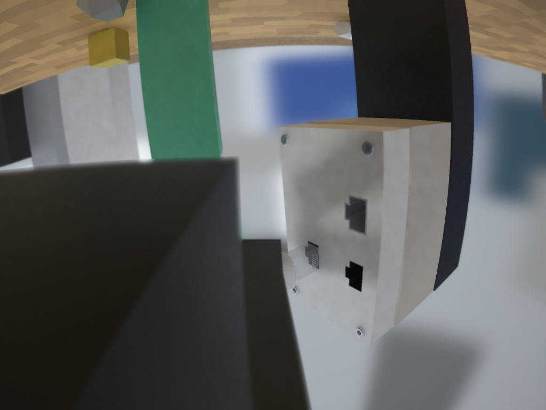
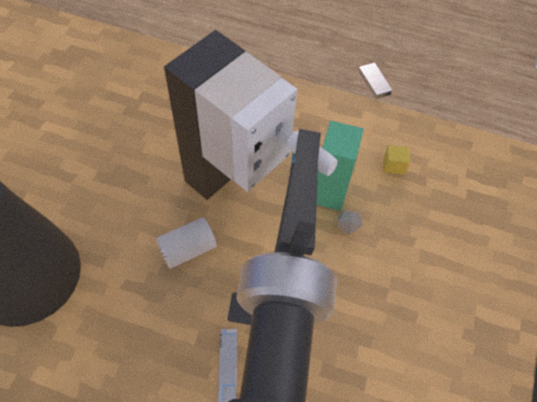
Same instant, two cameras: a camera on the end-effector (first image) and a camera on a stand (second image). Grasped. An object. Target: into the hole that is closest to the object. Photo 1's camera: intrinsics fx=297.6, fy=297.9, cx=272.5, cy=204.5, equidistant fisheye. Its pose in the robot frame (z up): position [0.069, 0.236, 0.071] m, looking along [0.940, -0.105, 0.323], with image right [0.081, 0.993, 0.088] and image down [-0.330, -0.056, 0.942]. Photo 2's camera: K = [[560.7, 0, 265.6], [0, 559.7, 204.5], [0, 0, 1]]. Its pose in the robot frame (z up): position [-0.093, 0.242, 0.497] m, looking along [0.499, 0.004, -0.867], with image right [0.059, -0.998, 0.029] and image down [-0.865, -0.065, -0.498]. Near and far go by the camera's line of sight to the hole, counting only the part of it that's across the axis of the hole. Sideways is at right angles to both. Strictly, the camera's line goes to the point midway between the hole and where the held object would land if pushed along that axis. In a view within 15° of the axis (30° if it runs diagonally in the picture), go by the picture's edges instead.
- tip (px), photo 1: (313, 255)
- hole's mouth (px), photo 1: (313, 255)
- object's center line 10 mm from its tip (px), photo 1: (296, 264)
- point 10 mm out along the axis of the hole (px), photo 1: (295, 263)
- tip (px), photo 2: (278, 129)
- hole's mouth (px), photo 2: (278, 128)
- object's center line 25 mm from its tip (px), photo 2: (301, 146)
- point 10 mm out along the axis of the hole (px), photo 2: (287, 135)
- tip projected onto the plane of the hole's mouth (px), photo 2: (278, 129)
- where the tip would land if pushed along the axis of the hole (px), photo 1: (314, 255)
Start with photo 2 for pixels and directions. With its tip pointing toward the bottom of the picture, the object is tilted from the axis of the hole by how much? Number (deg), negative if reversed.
1
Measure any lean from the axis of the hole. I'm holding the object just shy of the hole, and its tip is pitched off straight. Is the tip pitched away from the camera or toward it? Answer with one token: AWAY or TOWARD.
AWAY
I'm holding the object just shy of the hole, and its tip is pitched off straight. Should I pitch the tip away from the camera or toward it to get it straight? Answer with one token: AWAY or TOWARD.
TOWARD
